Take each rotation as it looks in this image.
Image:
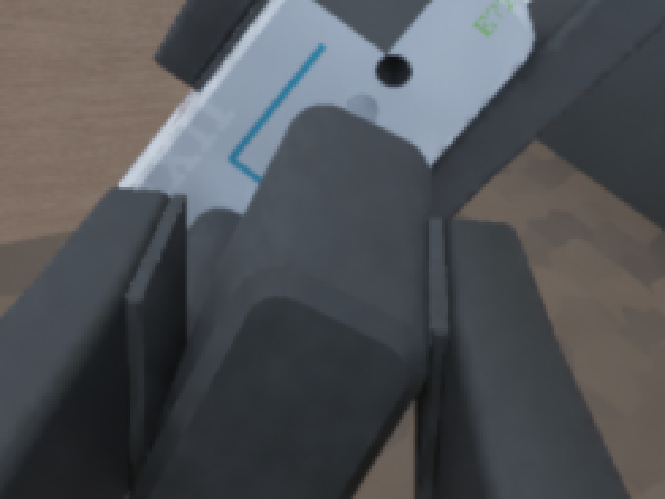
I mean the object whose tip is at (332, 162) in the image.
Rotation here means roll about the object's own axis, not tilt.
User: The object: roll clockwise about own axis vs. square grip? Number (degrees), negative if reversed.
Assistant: 23.0
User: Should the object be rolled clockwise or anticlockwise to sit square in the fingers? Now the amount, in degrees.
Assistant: anticlockwise, 23.0°
